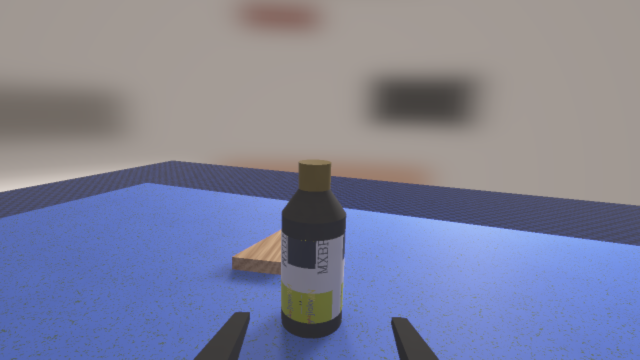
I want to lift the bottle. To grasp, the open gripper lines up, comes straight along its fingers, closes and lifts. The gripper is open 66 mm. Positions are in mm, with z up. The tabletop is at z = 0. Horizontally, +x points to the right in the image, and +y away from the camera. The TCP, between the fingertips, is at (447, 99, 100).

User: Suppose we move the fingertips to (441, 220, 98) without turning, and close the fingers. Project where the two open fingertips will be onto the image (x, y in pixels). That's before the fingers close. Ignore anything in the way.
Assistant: (273, 227) and (353, 230)

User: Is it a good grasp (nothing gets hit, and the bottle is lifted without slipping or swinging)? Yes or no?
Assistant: No

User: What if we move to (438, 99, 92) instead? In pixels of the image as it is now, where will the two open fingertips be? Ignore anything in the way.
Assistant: (232, 328) and (371, 333)

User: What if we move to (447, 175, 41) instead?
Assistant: (273, 322) and (363, 325)

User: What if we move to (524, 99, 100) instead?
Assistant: (414, 318) and (556, 323)

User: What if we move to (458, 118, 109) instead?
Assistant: (278, 276) and (405, 280)

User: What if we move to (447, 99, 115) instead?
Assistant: (249, 284) and (393, 289)

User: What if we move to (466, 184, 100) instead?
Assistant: (300, 243) and (392, 246)
